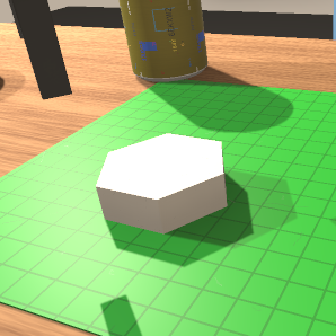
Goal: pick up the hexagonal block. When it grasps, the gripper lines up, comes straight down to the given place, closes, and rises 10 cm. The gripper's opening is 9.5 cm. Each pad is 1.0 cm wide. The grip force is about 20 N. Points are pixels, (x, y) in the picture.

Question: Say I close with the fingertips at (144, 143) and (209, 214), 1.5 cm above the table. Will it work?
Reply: Yes
